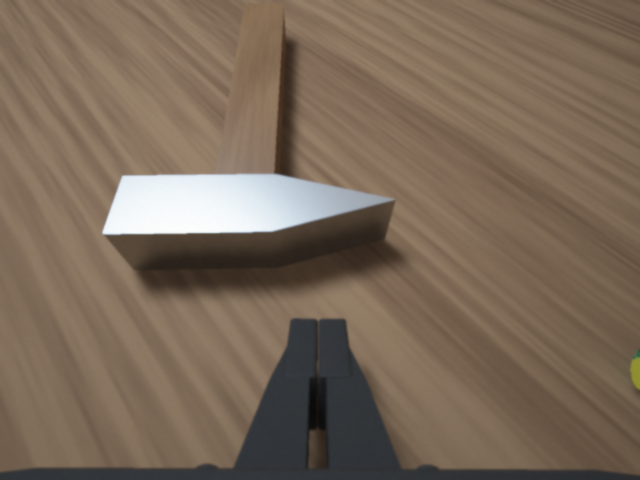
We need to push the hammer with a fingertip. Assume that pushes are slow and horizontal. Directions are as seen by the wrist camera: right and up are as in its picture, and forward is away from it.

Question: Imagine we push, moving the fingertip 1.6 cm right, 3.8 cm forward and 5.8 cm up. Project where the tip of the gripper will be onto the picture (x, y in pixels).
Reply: [357, 181]

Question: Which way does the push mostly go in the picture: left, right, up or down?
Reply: up

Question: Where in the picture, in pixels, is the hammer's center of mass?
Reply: [236, 208]

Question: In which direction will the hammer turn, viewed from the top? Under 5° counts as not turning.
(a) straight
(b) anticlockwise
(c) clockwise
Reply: b

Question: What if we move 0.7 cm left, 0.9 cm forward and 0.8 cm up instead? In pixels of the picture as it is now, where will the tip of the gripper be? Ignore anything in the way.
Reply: [299, 312]

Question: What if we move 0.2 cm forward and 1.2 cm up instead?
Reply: [318, 304]

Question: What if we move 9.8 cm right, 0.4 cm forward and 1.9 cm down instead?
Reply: [610, 395]
